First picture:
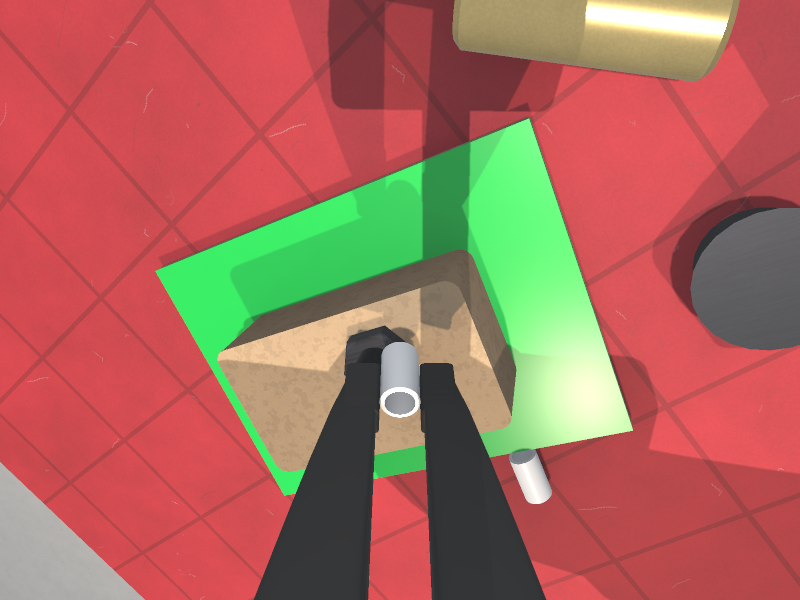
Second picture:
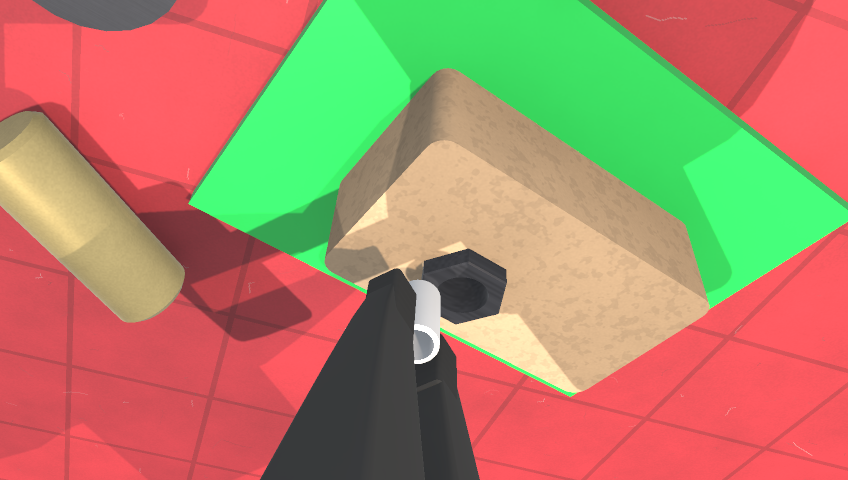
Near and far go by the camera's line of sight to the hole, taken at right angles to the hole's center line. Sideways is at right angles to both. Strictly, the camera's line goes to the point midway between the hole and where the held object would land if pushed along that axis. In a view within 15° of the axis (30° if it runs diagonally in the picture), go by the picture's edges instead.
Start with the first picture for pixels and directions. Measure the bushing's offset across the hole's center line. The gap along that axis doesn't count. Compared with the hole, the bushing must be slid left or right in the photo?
Left
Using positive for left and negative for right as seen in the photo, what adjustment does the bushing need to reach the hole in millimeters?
+5 mm
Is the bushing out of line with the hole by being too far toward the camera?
Yes
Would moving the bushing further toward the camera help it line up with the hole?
No
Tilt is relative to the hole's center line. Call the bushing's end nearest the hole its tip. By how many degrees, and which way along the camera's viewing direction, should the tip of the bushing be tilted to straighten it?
3° away from the camera
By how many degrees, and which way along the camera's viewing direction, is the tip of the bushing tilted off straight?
3° toward the camera
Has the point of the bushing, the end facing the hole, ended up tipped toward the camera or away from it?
Toward the camera
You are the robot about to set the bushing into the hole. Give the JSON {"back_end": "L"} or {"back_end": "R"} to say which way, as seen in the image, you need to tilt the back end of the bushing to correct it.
{"back_end": "L"}
